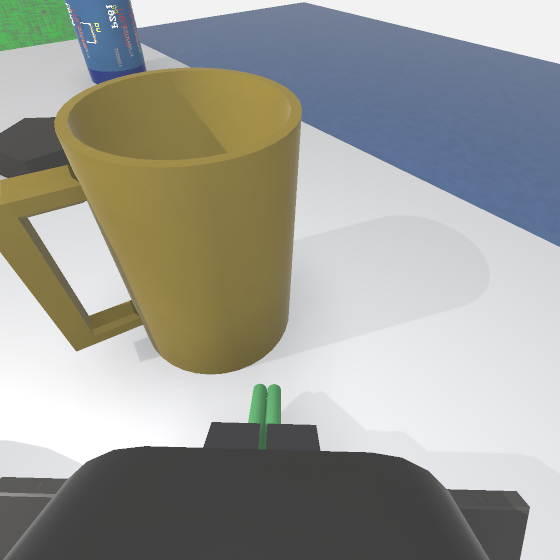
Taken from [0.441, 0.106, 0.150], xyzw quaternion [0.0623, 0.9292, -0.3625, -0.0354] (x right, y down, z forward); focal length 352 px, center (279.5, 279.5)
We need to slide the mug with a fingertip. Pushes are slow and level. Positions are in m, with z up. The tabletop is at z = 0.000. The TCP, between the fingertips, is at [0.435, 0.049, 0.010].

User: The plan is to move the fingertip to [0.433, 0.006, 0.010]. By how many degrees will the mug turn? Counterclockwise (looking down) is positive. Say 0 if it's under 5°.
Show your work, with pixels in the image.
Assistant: The push goes from [266, 411] to [260, 322].
In the image, it goes mostly up.
The center of mass is at [194, 250]. Projected to the push's height, it's at [205, 302].
The push's line passes right of the center of mass.
Pushing up, right of the center of mass, turns it counterclockwise.
Answer: 20
